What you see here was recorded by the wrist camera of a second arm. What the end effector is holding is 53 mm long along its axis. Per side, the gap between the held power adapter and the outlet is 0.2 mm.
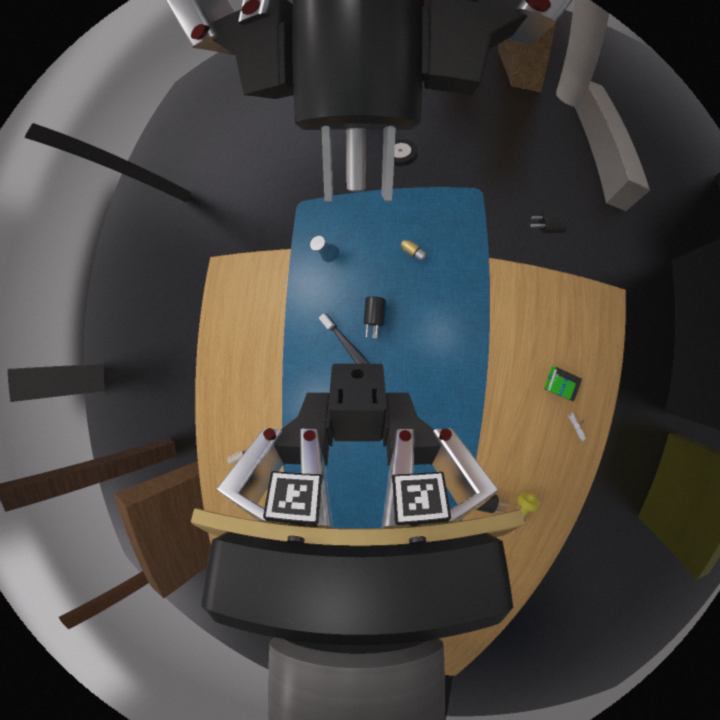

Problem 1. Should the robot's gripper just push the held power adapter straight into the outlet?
Not yet. Tilt the held power adapter's tail end 2° further from the camera, pivoting on its leading end. Turn it 2° clockwise, as seen from its tail end. Move the held power adapter 2 mm nearer to the camera. Then guide it straight in.

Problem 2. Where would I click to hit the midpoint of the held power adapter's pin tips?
(357, 194)

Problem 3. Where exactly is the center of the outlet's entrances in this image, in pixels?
(357, 385)

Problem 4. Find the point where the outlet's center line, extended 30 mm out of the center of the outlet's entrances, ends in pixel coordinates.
(356, 320)

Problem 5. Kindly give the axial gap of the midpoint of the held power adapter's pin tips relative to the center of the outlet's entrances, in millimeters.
67

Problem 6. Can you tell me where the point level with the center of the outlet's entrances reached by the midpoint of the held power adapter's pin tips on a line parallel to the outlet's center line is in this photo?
(358, 381)

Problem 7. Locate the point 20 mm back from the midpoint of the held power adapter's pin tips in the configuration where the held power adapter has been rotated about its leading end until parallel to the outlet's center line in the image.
(356, 115)

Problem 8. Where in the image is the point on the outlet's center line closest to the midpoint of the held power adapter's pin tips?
(356, 195)
